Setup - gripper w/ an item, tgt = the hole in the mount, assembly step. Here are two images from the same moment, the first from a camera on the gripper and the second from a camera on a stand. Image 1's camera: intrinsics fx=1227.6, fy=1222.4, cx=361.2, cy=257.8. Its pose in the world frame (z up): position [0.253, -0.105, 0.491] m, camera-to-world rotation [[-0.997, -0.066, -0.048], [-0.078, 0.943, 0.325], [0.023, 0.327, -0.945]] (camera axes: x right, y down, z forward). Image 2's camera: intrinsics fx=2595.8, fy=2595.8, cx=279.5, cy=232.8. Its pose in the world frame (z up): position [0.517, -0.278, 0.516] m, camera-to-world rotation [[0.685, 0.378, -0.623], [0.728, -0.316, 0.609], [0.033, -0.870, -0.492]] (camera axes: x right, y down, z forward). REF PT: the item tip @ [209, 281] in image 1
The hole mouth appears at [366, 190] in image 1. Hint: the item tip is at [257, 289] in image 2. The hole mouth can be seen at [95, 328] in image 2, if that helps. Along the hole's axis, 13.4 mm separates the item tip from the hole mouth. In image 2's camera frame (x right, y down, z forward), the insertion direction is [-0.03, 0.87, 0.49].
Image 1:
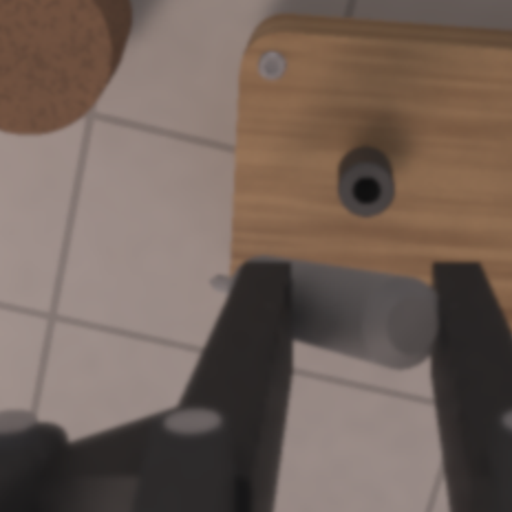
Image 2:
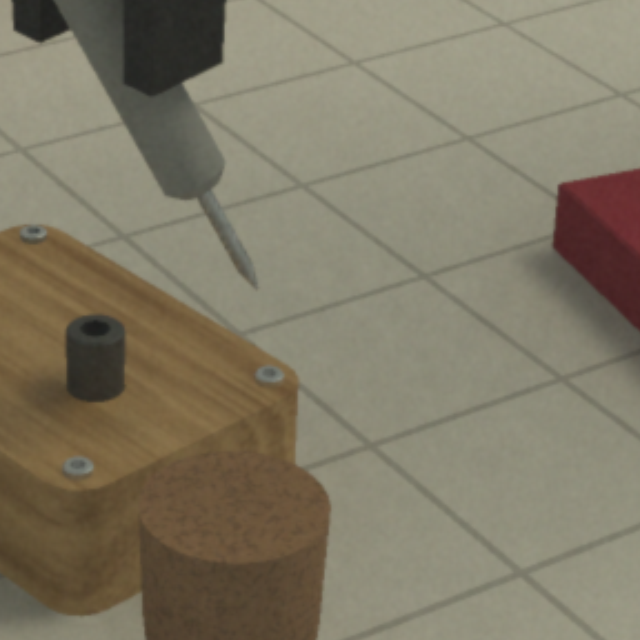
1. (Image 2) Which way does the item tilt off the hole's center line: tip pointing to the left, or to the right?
Right

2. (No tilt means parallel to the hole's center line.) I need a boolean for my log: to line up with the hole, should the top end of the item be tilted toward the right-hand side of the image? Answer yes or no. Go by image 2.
yes

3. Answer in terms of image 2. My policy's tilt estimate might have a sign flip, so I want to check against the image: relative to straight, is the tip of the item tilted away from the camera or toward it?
The tip is tilted toward the camera.

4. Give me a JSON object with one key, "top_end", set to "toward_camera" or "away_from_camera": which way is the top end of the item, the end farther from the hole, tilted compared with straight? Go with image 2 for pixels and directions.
{"top_end": "away_from_camera"}

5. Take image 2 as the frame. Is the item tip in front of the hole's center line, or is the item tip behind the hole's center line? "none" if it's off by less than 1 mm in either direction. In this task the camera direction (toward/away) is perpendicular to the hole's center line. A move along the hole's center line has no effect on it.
In front

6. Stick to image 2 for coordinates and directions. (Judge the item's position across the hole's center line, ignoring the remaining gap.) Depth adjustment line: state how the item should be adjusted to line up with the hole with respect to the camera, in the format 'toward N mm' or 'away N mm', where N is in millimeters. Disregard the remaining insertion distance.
away 9.4 mm
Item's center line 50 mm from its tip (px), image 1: [360, 313]
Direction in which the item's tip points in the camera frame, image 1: [-0.47, -0.06, 0.88]
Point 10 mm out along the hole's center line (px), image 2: [95, 274]
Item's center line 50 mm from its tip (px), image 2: [102, 12]
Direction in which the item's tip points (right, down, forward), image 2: [0.46, 0.83, 0.31]
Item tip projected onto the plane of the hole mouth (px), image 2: [255, 361]
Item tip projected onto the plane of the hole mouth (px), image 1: [217, 253]

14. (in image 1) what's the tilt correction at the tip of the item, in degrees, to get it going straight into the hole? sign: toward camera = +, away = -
+18°

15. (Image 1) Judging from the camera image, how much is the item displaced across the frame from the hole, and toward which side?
23.5 mm toward the left

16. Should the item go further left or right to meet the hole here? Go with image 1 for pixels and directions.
right
